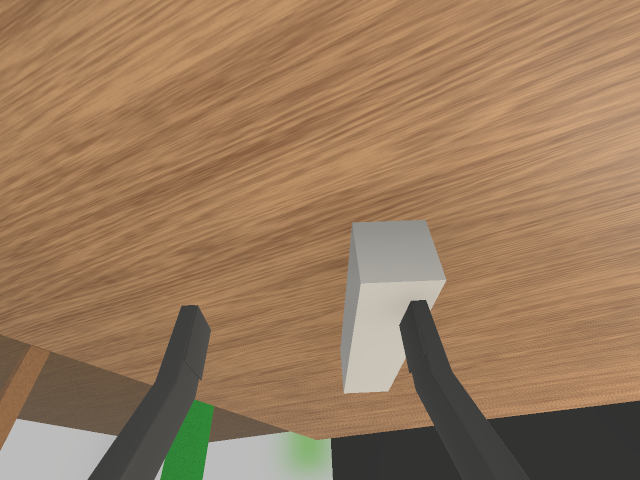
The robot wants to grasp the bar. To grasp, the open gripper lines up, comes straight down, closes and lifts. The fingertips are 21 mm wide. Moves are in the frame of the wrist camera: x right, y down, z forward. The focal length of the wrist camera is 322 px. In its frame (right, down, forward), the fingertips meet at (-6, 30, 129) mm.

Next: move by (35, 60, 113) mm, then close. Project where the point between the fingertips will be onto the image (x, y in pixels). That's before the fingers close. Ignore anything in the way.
(359, 360)

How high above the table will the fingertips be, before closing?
8 mm

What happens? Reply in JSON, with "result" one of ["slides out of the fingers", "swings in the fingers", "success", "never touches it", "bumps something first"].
{"result": "success"}
